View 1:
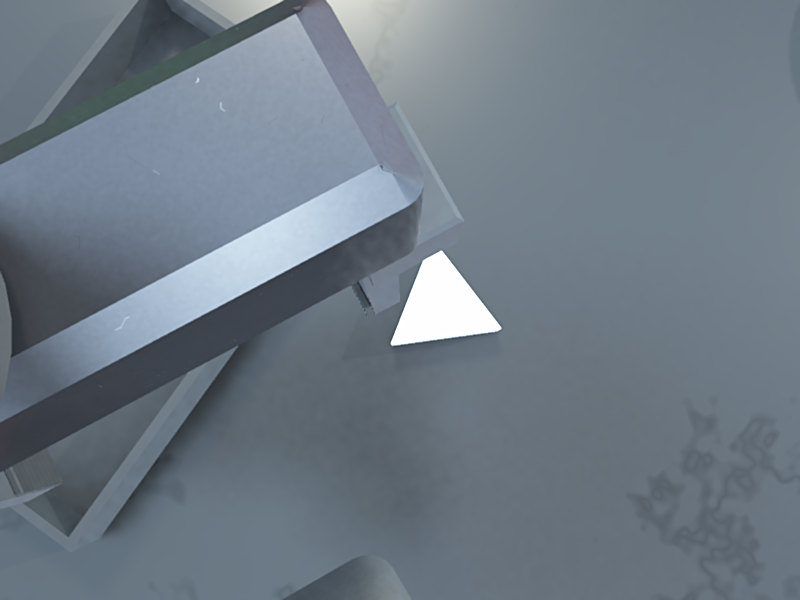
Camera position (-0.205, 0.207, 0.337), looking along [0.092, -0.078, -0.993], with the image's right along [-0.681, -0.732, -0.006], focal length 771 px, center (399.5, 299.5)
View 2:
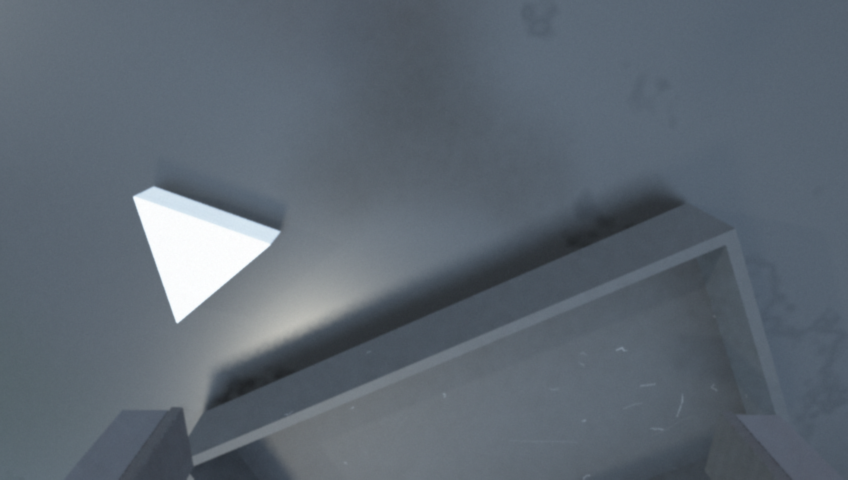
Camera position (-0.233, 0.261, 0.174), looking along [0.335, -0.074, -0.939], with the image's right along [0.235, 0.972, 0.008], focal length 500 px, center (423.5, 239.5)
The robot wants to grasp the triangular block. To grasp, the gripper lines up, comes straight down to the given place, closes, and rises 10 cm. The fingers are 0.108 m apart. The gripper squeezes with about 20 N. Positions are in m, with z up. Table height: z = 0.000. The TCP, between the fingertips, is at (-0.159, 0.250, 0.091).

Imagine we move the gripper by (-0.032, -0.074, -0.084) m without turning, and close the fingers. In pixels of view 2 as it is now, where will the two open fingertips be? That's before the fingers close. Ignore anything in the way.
(61, 238) and (367, 241)

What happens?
It's held firmly, and lifts cleanly.

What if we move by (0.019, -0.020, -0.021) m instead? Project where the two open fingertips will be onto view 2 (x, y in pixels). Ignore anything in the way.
(180, 449) and (591, 451)
